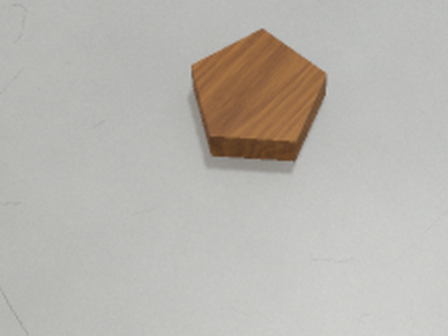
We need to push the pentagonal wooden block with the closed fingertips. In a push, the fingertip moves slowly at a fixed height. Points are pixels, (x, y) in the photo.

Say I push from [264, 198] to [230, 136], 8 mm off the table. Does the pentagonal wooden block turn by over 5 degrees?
Yes.
